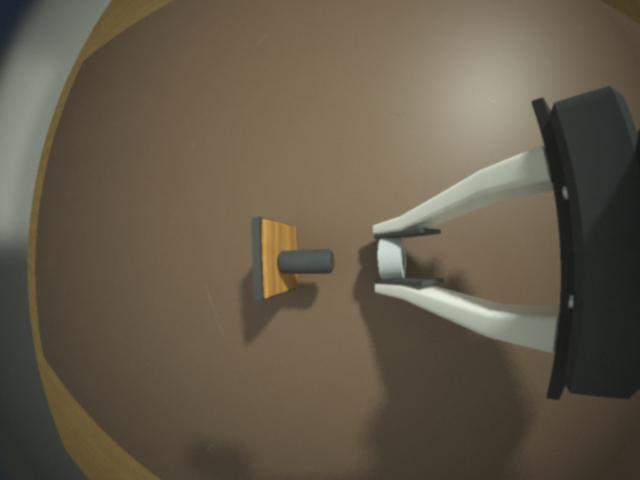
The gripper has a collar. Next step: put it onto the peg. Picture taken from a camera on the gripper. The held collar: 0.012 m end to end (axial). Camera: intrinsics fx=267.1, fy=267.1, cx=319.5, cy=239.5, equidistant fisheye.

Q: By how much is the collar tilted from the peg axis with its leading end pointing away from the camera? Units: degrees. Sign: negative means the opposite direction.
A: 9
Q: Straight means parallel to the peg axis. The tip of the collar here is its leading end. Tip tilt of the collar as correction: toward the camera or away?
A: As correction, the tip should be tilted 9° toward the camera.
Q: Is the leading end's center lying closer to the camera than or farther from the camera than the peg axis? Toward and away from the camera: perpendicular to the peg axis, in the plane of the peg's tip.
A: farther
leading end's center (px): [382, 258]
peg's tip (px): [332, 261]
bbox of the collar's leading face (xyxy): [377, 238, 385, 278]
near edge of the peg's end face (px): [330, 261]
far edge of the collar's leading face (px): [385, 258]
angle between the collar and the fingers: 35°
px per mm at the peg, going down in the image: 1.9
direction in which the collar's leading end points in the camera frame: [-0.91, 0.06, 0.42]
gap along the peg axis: 25.5 mm
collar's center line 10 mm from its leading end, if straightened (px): [399, 257]
